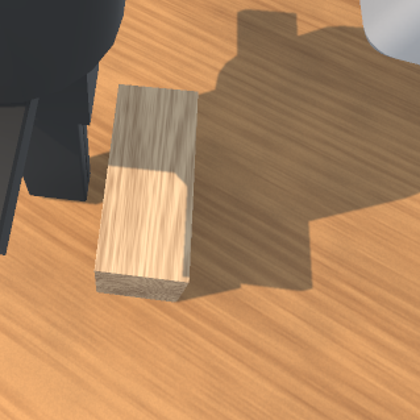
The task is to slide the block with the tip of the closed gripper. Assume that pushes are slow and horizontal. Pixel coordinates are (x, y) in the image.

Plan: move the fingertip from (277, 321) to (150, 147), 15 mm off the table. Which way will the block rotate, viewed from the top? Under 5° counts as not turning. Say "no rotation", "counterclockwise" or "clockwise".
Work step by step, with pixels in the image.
In the image, it goes mostly up.
The center of mass is at (147, 192).
The push's line passes right of the center of mass.
Pushing up, right of the center of mass, turns it counterclockwise.
Answer: counterclockwise
